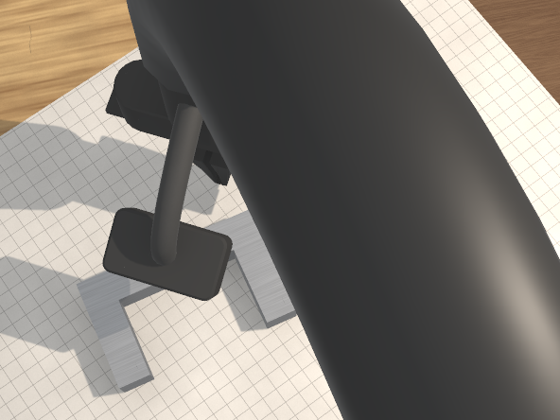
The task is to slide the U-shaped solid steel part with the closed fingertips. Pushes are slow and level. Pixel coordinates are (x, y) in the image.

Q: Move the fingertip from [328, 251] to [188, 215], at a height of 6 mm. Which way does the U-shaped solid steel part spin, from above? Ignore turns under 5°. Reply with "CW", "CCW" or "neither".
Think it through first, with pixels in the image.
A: In the image, it goes mostly left.
The center of mass is at [182, 287].
The push's line passes above the center of mass.
Pushing left, above the center of mass, turns it counterclockwise.
Answer: CCW
